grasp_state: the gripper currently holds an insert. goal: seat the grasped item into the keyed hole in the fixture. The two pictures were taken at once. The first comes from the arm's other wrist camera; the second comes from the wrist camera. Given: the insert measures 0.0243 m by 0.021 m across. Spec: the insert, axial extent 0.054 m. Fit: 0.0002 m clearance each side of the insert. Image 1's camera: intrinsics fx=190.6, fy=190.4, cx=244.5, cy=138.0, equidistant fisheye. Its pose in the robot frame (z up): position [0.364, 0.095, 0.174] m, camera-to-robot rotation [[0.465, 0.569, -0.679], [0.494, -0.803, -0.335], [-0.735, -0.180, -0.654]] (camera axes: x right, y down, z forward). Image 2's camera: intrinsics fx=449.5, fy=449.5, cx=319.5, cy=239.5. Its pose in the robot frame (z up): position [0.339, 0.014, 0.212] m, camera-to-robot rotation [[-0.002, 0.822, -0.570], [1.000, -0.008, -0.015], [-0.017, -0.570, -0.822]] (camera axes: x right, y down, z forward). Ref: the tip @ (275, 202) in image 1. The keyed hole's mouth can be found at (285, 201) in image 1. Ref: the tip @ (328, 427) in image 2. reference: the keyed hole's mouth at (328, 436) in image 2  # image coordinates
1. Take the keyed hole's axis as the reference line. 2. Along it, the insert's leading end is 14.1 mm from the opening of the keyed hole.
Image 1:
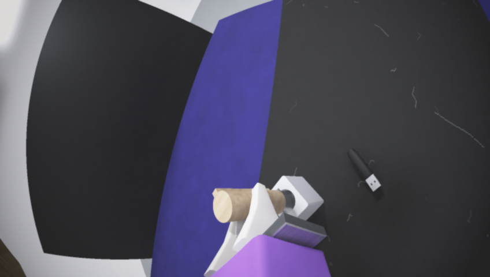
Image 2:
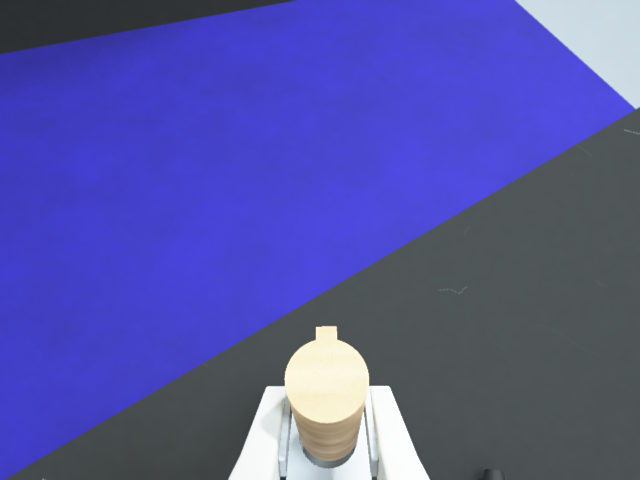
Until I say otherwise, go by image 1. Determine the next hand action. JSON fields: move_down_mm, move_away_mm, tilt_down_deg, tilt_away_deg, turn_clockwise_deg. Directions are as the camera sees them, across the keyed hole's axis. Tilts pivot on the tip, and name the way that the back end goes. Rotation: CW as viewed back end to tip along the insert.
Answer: {"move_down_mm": 0.1, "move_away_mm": 0.2, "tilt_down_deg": 0, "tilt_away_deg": -1, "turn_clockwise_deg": 0}
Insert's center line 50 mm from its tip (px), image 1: (227, 206)
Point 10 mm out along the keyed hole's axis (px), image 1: (278, 201)
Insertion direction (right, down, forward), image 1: [0.74, 0.18, 0.65]
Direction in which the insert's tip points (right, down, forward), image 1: [0.74, 0.17, 0.65]
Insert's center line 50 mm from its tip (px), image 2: (326, 383)
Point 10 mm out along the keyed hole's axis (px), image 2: (328, 430)
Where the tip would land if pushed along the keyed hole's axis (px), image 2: (328, 436)
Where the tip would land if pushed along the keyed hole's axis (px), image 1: (285, 201)
